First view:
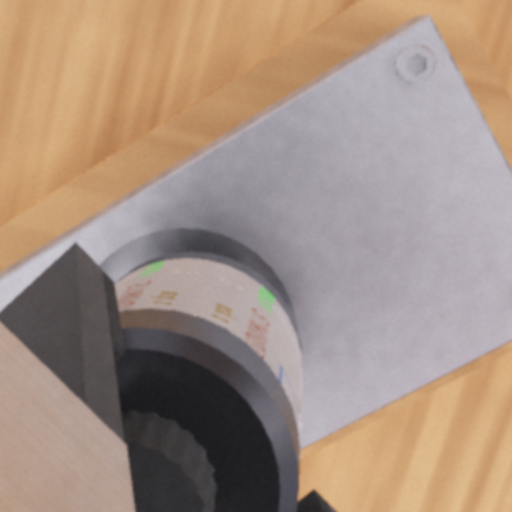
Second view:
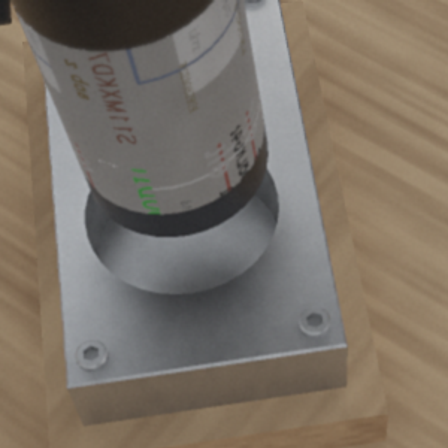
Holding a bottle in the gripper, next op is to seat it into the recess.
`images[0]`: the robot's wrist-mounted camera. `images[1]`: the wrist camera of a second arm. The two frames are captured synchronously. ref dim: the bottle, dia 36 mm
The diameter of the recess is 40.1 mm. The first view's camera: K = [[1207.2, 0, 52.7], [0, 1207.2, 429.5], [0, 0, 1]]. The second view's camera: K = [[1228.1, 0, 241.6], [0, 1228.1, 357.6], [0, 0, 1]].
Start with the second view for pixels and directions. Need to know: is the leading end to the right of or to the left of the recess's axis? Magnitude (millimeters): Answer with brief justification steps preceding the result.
Leading end at x=178, y=164, recess at x=181, y=209
Gap along the axis ≈ 12.4 mm
Pushed straight in, it lands at x=185, y=200
Its miss has a component of 5.5 px right
Scale that way ≈ 4.87 px/mm
Offset = 5.5 / 4.87 = 1.1 mm
Answer: 1.1 mm right
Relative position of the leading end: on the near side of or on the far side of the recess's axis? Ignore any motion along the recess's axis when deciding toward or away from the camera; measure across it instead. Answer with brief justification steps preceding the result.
The second view: leading end at x=178, y=164, recess at x=181, y=209
The first view: leading end at x=192, y=358, recess at x=182, y=341
Let g be the gap along the axis, d the offset away from the second view's camera, and s the offset to the right in the second view
s ≈ 1.1 mm
In the second view it looks 8.7 mm out along the axis: 0.57 g + 0.82 d = 8.7
In the first view it looks 2.4 mm out along the axis: 0.24 g - 0.69 d + 0.68 s = 2.4
Solving: g = 12.5 mm, d = 1.9 mm
Answer: far side
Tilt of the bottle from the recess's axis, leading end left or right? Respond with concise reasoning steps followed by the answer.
Leading end at x=178, y=164
30 mm back along its center line: x=150, y=66
If it were straight, that would be at x=159, y=62
The difference has a component of 10.1 px left
At about 5.72 px/mm, that's 10.1 / 5.72 = 1.8 mm
Its rear end leans asin(1.8 / 30) = 3° that way, so its leading end points right
Answer: right
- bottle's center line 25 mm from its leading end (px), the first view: x=177, y=393
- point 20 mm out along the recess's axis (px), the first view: x=175, y=370
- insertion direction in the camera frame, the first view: [0.16, -0.31, 0.94]
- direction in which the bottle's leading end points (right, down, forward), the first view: [0.20, -0.27, 0.94]
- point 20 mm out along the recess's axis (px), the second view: x=170, y=150
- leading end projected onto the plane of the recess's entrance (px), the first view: x=195, y=340
